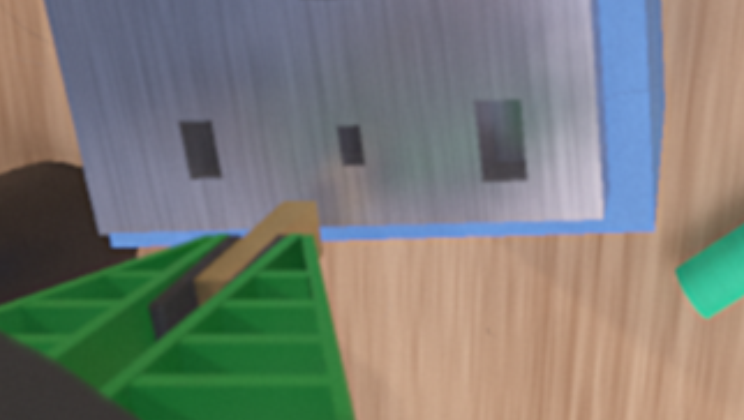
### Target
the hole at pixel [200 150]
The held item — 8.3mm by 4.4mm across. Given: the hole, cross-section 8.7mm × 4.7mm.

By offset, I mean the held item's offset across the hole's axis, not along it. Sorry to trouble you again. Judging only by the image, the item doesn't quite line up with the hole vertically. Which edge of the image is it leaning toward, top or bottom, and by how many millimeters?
Bottom, 10.2 mm
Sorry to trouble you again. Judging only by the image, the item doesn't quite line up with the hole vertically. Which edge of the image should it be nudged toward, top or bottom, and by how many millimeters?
Top, 10.2 mm
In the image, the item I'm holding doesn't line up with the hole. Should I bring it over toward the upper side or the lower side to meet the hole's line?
upper
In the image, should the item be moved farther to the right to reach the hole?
No
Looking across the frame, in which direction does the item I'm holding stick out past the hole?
To the right.
